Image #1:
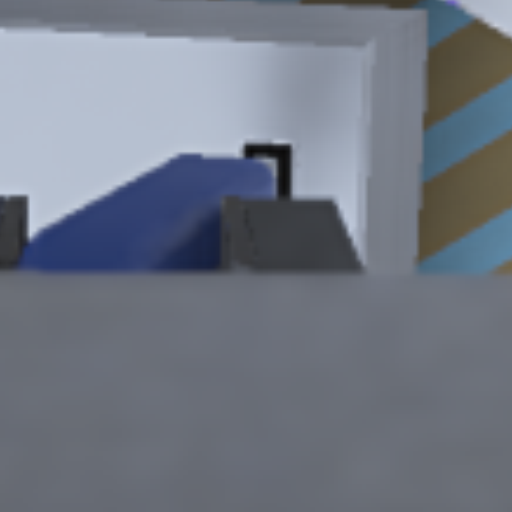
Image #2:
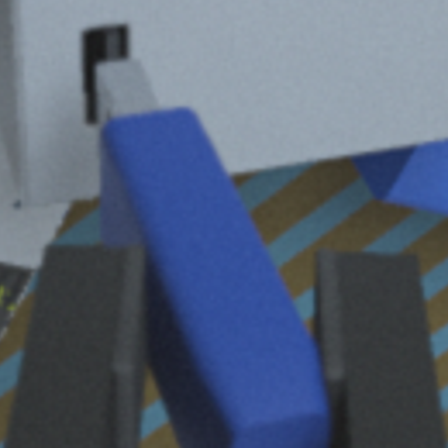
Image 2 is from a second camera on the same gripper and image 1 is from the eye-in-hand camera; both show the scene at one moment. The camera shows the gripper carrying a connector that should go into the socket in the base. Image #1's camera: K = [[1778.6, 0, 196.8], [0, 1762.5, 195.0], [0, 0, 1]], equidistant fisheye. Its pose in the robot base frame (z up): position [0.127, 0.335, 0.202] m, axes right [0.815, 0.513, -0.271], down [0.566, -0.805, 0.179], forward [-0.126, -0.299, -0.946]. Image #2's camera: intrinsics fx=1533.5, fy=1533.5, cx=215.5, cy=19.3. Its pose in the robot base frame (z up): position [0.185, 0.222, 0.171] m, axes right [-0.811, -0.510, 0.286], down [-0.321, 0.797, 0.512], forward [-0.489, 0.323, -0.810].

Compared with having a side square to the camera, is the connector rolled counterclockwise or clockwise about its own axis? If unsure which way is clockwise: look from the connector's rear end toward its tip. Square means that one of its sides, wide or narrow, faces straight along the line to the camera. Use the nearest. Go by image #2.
Clockwise
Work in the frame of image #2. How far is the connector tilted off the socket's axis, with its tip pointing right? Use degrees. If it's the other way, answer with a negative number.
0
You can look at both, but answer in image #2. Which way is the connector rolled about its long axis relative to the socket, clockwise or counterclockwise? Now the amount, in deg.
0°
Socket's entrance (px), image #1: (266, 206)
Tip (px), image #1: (253, 220)
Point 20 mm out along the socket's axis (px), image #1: (212, 248)
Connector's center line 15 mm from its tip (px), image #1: (209, 253)
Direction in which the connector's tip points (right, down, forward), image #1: [0.28, -0.18, 0.94]
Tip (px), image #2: (118, 108)
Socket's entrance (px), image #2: (106, 75)
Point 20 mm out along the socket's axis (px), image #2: (153, 187)
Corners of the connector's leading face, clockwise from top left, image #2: (96, 62), (139, 56), (139, 150), (98, 157)
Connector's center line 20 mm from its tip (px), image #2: (170, 226)
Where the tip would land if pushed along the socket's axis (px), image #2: (104, 75)
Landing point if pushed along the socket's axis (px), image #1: (268, 207)
